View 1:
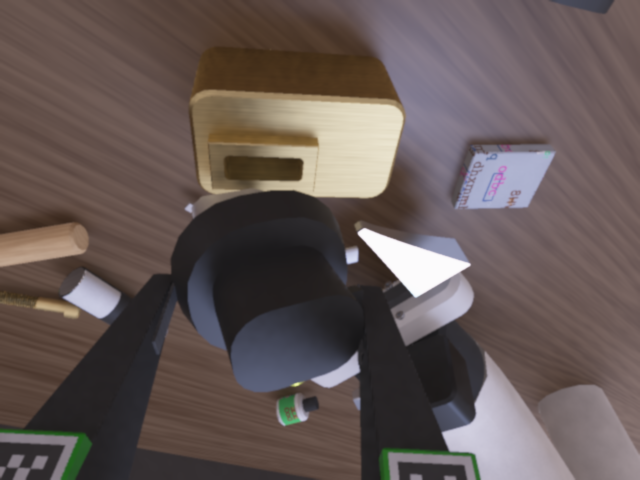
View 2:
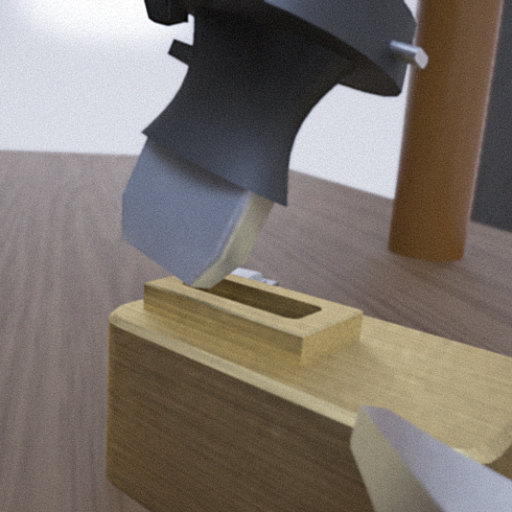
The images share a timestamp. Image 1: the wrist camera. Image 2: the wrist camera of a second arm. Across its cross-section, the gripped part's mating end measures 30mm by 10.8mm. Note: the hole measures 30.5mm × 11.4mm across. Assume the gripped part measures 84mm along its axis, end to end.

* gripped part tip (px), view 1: [228, 201]
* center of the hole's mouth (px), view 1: [264, 169]
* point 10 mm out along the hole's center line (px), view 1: [264, 185]
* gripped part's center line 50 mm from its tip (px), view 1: [263, 269]
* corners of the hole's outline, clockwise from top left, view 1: [223, 155], [304, 158], [302, 181], [224, 179]
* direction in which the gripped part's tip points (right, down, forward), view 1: [-0.37, -0.48, 0.79]
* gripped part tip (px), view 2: [165, 262]
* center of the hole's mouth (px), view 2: [248, 295]
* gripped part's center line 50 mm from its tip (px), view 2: [272, 31]
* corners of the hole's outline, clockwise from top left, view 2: [177, 283], [212, 275], [326, 308], [294, 320]
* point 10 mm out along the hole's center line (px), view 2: [252, 249]
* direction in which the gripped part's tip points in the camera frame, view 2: [-0.42, 0.88, 0.21]
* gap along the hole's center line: 6.1 mm
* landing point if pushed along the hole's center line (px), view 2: [164, 290]
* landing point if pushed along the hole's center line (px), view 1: [229, 191]
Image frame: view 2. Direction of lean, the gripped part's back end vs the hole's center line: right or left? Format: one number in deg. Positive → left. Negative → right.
-22
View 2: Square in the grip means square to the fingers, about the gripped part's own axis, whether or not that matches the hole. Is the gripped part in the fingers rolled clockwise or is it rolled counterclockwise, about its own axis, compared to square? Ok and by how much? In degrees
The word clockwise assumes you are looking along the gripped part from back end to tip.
counterclockwise, 4 deg
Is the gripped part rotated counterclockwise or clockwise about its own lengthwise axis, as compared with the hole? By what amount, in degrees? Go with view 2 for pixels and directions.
counterclockwise, 3 deg
